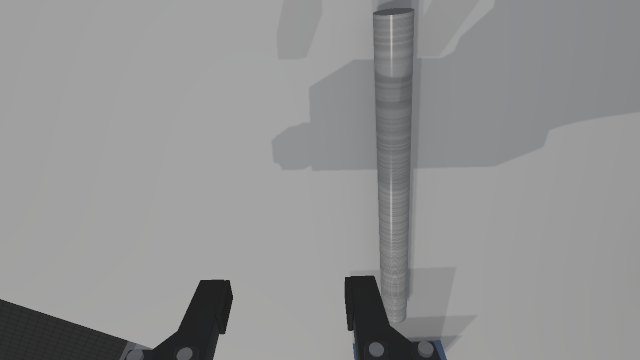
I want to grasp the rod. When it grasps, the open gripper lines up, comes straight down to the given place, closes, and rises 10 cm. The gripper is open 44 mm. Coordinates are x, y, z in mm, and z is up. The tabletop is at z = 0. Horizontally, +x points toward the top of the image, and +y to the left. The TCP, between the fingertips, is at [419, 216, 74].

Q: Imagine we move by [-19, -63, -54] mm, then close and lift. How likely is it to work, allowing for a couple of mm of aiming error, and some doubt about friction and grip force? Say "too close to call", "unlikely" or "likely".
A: unlikely

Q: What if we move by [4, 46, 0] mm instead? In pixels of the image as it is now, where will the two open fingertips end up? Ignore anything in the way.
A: [109, 283] and [224, 280]

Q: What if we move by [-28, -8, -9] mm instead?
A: [260, 316] and [358, 313]

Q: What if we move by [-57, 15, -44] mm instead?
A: [232, 297] and [309, 295]

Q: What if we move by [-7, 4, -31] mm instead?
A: [237, 247] and [330, 245]

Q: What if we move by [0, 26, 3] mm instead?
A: [161, 295] and [276, 292]

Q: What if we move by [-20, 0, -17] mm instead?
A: [244, 288] and [340, 286]

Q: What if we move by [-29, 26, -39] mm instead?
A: [202, 269] and [286, 266]

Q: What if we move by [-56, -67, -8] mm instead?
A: [385, 352] and [475, 350]
